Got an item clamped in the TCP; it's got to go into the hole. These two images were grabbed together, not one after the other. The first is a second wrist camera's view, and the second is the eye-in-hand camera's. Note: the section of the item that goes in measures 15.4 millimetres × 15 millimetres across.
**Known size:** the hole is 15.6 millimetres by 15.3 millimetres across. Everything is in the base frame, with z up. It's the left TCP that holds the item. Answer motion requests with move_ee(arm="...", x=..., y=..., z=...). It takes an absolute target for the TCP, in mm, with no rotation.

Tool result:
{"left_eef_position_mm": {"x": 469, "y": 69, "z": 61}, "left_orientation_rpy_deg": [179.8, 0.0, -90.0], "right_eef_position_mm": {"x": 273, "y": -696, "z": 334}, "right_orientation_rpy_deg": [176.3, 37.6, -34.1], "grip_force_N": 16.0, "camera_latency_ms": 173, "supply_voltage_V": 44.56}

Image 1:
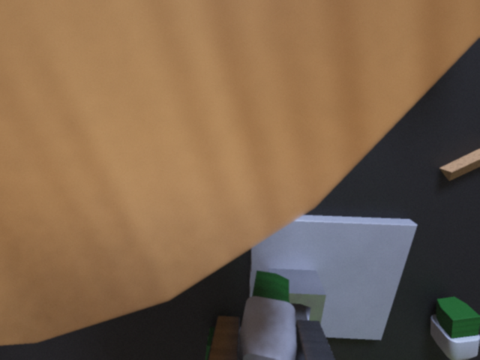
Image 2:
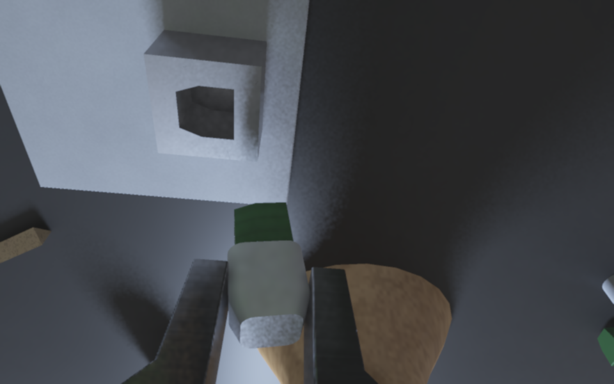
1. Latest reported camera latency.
173 ms
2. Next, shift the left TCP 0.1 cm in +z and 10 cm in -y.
move_ee(arm="left", x=469, y=-31, z=62)
